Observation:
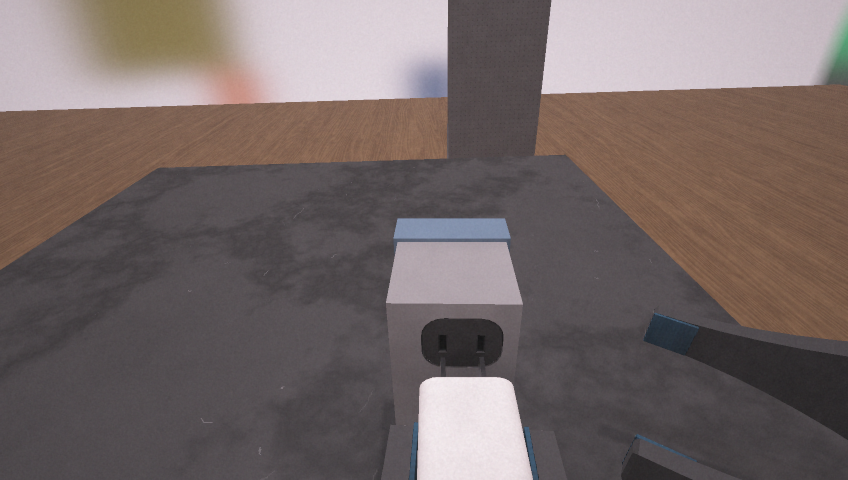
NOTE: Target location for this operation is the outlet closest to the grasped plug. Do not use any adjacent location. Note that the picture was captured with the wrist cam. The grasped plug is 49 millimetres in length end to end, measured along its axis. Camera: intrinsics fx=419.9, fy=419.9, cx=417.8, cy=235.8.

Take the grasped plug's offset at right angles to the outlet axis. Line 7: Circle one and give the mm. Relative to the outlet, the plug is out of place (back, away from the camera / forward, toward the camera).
Back, away from the camera, 6.4 mm
